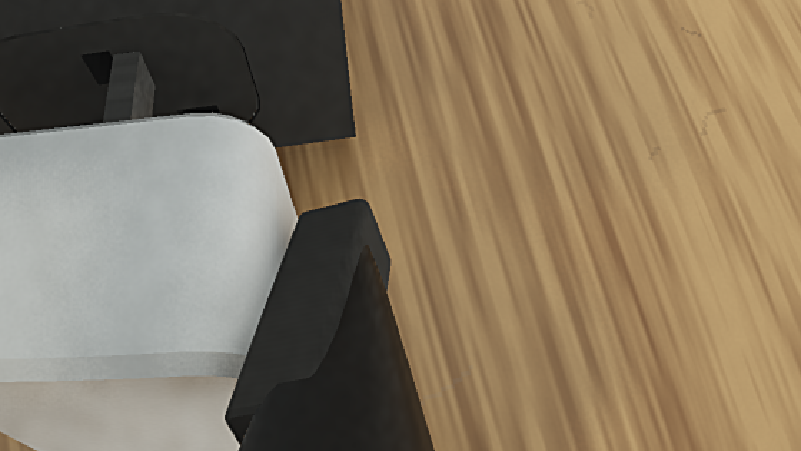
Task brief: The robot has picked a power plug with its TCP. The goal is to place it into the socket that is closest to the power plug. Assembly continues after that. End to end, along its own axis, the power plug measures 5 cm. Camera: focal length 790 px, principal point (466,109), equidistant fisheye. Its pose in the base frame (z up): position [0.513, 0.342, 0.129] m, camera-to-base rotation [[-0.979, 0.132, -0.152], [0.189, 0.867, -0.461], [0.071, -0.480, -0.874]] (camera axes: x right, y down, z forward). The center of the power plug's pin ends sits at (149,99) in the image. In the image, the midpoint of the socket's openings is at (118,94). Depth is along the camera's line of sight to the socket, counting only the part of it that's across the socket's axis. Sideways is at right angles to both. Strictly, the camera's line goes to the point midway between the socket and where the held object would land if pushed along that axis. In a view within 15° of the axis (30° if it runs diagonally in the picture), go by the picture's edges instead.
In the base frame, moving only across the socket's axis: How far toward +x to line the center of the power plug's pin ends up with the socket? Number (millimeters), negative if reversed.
5.1
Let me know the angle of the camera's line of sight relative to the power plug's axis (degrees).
53°
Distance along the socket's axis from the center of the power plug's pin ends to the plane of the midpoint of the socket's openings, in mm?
1.7 mm
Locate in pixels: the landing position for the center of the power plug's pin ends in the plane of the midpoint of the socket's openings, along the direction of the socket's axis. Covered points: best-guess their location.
(149,89)
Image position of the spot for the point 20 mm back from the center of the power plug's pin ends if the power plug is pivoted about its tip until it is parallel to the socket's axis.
(150,222)
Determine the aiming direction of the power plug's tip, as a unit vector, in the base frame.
[-0.05, -0.99, -0.13]
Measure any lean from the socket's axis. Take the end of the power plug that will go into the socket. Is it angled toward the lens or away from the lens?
Away from the lens
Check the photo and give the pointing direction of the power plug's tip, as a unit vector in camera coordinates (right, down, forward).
[-0.15, -0.80, 0.58]
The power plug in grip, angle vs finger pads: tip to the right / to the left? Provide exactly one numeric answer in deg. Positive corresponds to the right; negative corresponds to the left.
1
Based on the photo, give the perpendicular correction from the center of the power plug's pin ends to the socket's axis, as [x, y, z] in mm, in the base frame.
[5.1, 0.0, 0.0]
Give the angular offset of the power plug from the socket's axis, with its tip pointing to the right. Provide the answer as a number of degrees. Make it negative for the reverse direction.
5
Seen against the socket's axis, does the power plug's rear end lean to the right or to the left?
Left
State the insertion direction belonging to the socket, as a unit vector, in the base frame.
[0.00, -1.00, 0.00]
